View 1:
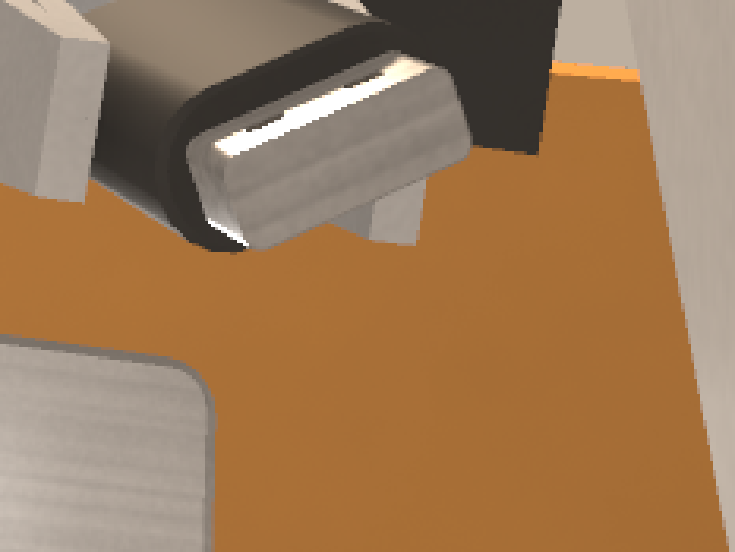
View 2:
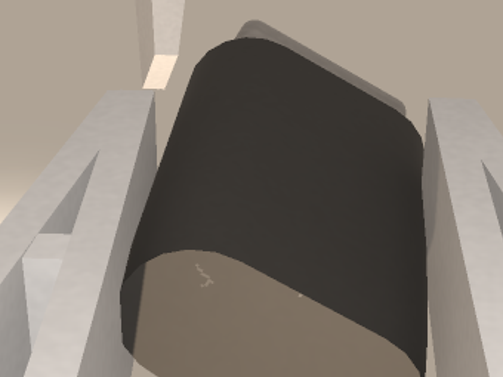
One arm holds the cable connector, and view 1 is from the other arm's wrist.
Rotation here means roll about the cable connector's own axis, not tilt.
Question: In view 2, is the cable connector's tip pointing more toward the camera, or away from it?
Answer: Away

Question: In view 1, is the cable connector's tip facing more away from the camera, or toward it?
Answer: Toward

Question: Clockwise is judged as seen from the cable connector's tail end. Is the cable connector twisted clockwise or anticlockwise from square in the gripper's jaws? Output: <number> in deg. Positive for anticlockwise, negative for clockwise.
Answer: -29

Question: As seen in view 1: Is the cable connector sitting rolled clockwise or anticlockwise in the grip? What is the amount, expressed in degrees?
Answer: Anticlockwise, 29°

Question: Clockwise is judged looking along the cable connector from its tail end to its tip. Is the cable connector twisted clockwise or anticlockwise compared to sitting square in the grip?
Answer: Clockwise
